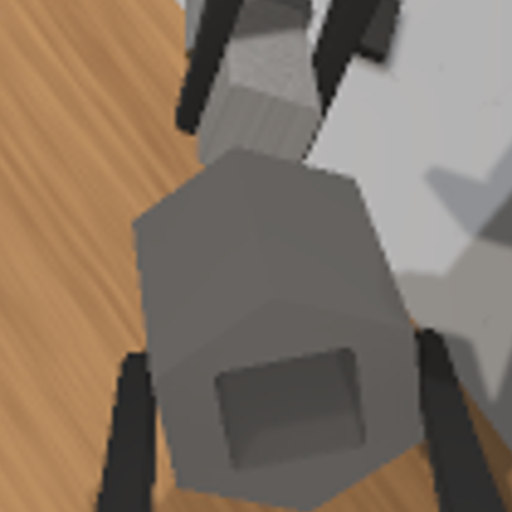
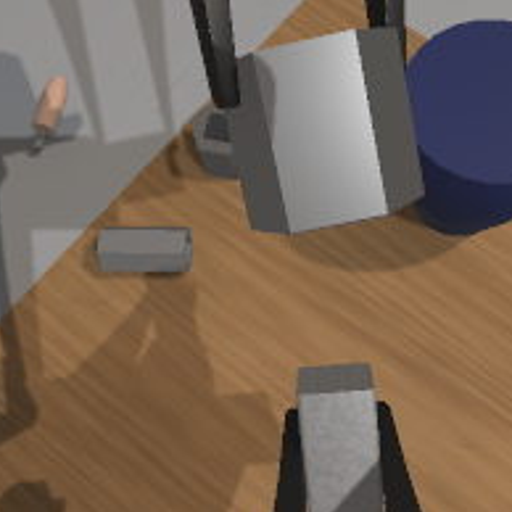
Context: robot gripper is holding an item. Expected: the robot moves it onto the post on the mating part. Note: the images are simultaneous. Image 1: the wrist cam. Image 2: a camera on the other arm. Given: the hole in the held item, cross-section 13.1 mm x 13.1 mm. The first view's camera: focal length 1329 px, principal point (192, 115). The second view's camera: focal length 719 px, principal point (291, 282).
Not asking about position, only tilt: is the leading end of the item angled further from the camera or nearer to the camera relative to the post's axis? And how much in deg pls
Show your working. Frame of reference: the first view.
If it were straight, the item would be seen about 34° from end-on
It's seen about 38° from end-on
Its rear end leans 38 - 34 = 4° further from the camera, so its leading end points nearer to the camera
Final answer: nearer, 4°
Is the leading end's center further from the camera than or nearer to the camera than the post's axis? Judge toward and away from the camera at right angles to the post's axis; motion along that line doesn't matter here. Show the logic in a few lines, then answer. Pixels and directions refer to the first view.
The first view: leading end at (252, 249), post at (260, 137)
The second view: leading end at (337, 213), post at (334, 377)
Let g be the gap along the axis, d the offset away from the first view's camera, and s the offset to the right in the first view
s ≈ -2.1 mm
In the first view it looks 12.2 mm out along the axis: 0.49 g + 0.87 d + 0.01 s = 12.2
In the second view it looks 25.6 mm out along the axis: 0.93 g + 0.33 d - 0.16 s = 25.6
Solving: g = 27.7 mm, d = -1.6 mm
Final answer: nearer
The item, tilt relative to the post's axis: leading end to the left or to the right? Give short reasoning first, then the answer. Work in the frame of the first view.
Leading end at (252, 249)
20 mm back along its center line: (282, 371)
If it were straight, that would be at (261, 365)
The difference has a component of 20.1 px to the right
At about 10.39 px/mm, that's 20.1 / 10.39 = 1.9 mm
Its rear end leans asin(1.9 / 20) = 5° that way, so its leading end points to the left
Final answer: left
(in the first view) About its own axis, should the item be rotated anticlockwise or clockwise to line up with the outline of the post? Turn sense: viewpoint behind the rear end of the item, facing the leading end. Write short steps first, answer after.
Across its leading end, its midline runs from (143, 270) to (360, 227)
Matched to the post, that would run from (148, 224) to (351, 273)
So it's rolled about 30° anticlockwise
Final answer: clockwise
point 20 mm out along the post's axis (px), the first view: (268, 222)
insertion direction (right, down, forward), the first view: [-0.01, -0.48, 0.88]
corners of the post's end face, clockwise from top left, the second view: (297, 367), (369, 361), (375, 389), (295, 395)
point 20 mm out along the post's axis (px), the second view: (324, 261)
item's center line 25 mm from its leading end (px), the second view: (305, 51)
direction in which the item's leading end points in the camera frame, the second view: [0.20, 0.95, 0.22]
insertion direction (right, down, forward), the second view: [0.10, 0.97, 0.23]
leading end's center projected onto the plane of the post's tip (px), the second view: (350, 377)
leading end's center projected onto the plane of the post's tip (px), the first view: (242, 127)
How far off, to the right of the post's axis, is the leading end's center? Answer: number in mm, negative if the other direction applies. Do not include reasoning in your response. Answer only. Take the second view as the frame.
2.7
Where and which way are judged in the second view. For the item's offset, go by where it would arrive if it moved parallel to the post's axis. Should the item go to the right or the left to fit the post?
It should go to the left.
